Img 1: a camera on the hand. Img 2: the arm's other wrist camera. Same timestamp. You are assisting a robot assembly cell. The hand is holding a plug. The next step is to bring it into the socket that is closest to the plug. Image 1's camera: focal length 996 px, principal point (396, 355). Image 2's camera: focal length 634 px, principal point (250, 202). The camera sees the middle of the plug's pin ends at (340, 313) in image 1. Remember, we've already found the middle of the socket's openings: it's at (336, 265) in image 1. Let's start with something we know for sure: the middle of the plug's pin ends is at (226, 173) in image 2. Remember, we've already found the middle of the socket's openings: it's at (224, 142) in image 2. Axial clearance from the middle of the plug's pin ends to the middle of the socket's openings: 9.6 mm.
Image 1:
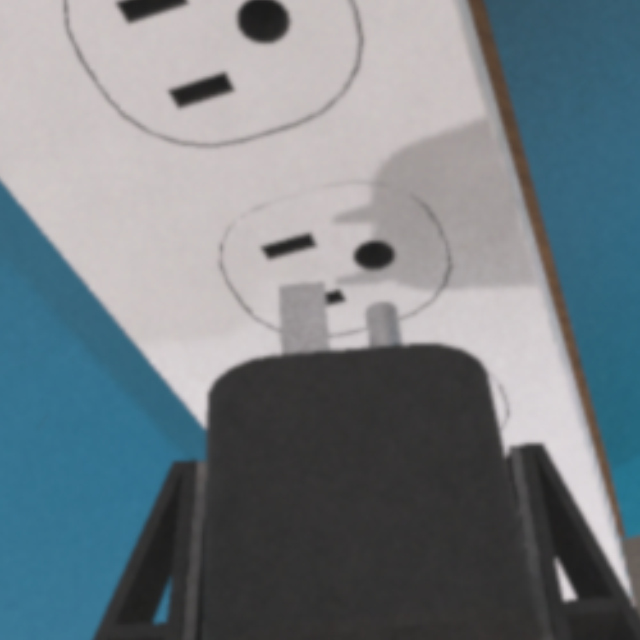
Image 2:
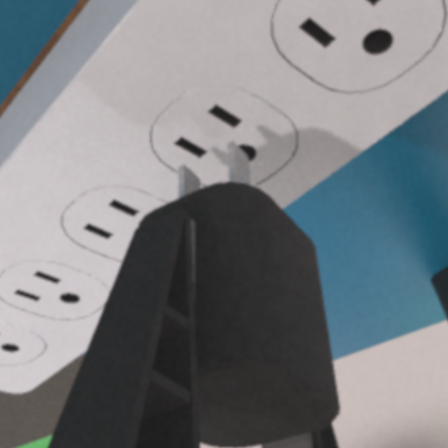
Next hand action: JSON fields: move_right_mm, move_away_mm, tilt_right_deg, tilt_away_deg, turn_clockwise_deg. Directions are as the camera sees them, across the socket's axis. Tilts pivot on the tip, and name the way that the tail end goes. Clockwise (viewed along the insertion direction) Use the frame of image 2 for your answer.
{"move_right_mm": -0.2, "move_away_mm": -0.1, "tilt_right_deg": -1, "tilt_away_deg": -1, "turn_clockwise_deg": -17}
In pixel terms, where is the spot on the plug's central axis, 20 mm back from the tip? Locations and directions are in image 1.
(351, 426)
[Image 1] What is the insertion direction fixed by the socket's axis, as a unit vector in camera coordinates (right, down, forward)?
[-0.07, -0.77, 0.63]
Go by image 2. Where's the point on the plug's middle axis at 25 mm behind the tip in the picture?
(231, 267)
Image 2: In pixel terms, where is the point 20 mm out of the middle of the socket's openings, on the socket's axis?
(226, 208)
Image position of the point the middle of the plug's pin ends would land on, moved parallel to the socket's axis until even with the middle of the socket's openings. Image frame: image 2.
(225, 142)
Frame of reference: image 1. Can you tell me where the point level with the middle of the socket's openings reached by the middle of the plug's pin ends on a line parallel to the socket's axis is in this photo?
(338, 265)
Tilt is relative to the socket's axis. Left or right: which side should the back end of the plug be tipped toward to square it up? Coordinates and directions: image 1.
Left
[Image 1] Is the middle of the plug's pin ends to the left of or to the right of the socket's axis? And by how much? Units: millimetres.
0 mm
